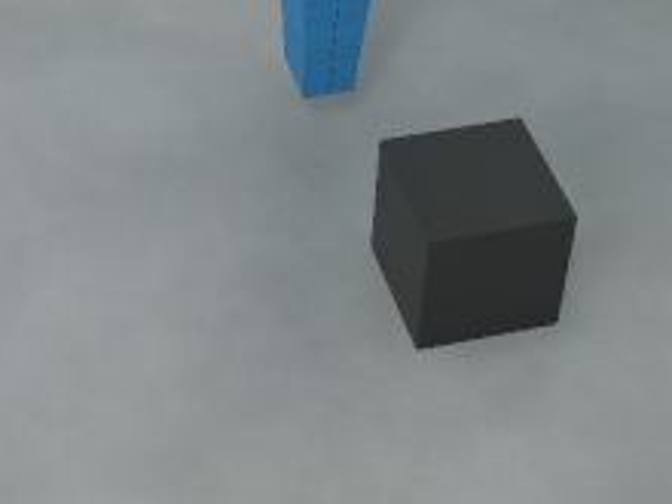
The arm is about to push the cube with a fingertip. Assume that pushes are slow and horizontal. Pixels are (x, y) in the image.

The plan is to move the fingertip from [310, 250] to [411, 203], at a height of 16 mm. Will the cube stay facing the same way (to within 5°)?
No.

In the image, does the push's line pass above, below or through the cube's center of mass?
Above it

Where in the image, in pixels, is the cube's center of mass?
[469, 232]

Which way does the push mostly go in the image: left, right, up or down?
right
